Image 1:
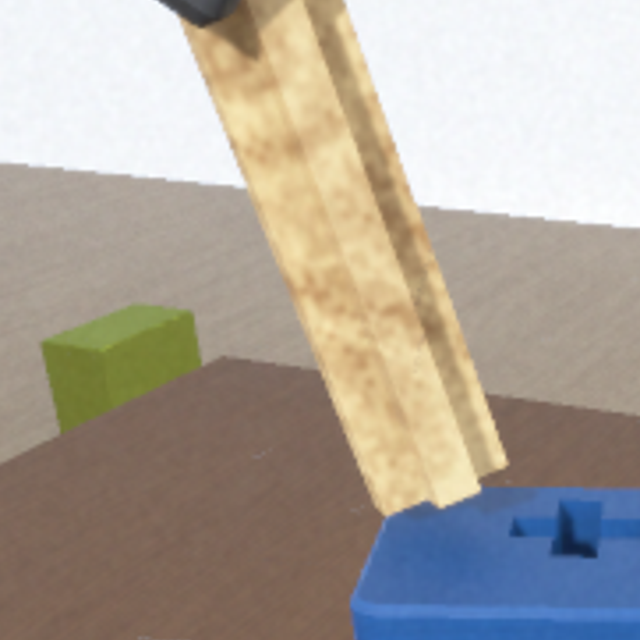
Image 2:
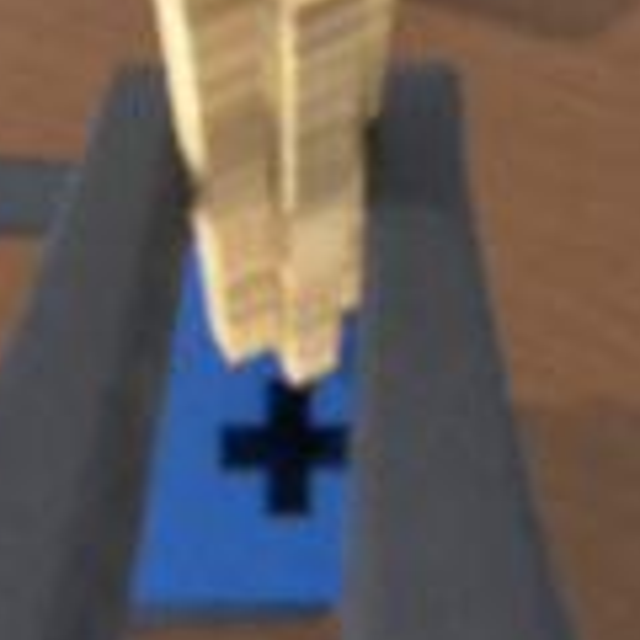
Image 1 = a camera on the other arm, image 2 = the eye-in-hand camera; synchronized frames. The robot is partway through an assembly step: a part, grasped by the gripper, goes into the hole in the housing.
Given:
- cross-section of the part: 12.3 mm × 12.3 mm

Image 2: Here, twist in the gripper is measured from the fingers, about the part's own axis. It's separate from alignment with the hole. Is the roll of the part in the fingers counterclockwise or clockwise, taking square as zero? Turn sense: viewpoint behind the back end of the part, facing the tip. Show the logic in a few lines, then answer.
Across its tip, its midline runs from (222, 343) to (346, 283)
Square in the fingers, that would run from (215, 312) to (353, 313)
So it's rolled about 27° counterclockwise
Final answer: counterclockwise
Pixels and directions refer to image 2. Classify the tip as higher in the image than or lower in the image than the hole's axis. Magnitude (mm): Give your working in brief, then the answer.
Tip at (285, 313), hole at (287, 448)
Gap along the axis ≈ 3.8 mm
Pushed straight in, it lands at (288, 310)
Its miss has a component of 138.0 px up in the image
Scale that way ≈ 10.99 px/mm
Offset = 138.0 / 10.99 = 12.6 mm
Final answer: higher, 12.6 mm
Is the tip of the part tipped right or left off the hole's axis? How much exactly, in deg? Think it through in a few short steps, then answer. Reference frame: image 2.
Tip at (285, 313)
50 mm back along its center line: (281, 142)
If it were straight, that would be at (227, 361)
The difference has a component of 49.5 px right
At about 15.03 px/mm, that's 49.5 / 15.03 = 3.3 mm
Its back end leans asin(3.3 / 50) = 4° that way, so its tip points left
Final answer: left, 4°
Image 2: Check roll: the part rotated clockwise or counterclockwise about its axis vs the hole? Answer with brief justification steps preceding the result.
Across its tip, its midline runs from (222, 343) to (346, 283)
Matched to the hole, that would run from (215, 313) to (353, 313)
So it's rolled about 26° counterclockwise
Final answer: counterclockwise
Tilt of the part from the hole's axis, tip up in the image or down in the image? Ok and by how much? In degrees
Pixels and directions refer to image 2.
down, 17°
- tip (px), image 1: (442, 486)
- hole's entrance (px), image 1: (577, 527)
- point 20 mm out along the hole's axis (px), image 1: (572, 315)
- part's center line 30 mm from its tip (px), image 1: (315, 151)
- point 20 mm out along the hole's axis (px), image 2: (269, 479)
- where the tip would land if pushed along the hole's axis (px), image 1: (445, 524)
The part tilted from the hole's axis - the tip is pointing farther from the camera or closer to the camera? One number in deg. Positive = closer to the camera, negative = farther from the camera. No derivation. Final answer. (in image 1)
6
